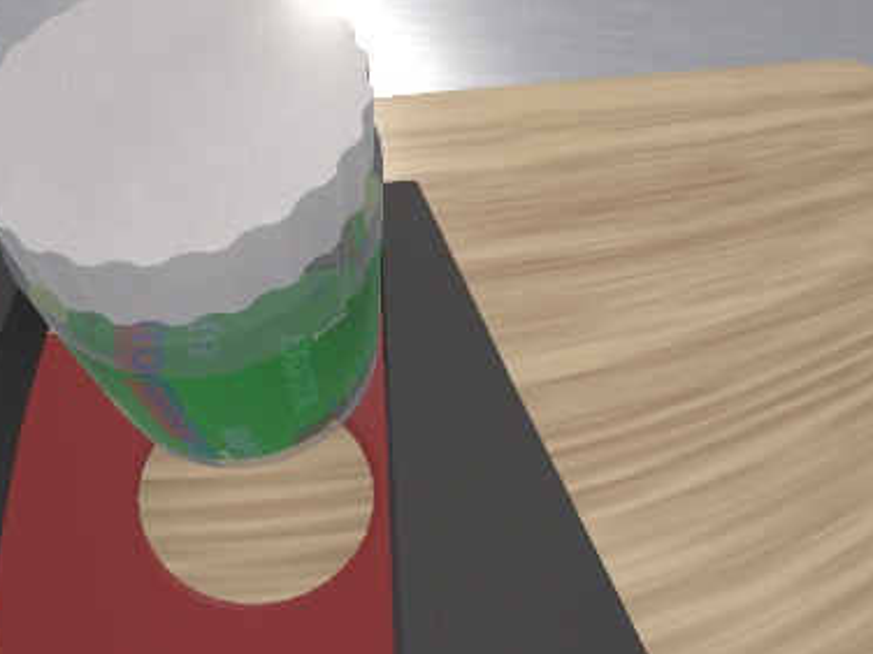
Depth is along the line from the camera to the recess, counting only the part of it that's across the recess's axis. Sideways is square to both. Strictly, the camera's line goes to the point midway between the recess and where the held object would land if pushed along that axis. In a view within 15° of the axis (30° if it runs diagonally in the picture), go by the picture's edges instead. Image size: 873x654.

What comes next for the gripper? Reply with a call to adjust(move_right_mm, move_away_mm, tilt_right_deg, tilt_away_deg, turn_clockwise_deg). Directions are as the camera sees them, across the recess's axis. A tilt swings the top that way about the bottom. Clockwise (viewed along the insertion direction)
adjust(-8.9, -14.8, 2, 5, 0)
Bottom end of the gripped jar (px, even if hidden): [240, 341]
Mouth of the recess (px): [251, 489]
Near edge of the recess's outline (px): [294, 596]
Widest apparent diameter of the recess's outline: 238 px
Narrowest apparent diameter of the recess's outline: 214 px
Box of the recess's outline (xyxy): [136, 387, 373, 602]
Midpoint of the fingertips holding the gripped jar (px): [218, 202]
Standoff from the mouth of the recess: 43.0 mm
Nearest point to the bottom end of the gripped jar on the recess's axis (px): [218, 416]
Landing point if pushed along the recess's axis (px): [266, 427]
